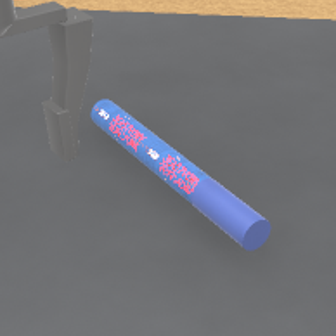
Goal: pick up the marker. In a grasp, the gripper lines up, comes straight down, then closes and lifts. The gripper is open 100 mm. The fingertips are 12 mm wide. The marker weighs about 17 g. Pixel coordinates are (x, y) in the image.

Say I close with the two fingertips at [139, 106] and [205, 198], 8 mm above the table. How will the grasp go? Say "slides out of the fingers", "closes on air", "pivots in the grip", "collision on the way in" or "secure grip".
collision on the way in
